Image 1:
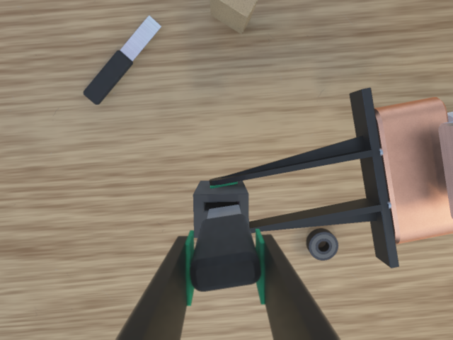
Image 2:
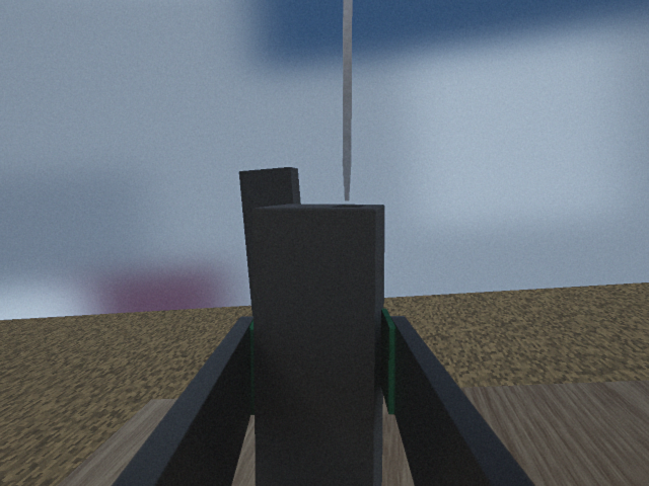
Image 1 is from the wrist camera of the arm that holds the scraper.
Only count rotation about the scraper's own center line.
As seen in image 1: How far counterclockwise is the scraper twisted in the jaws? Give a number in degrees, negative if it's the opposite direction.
8
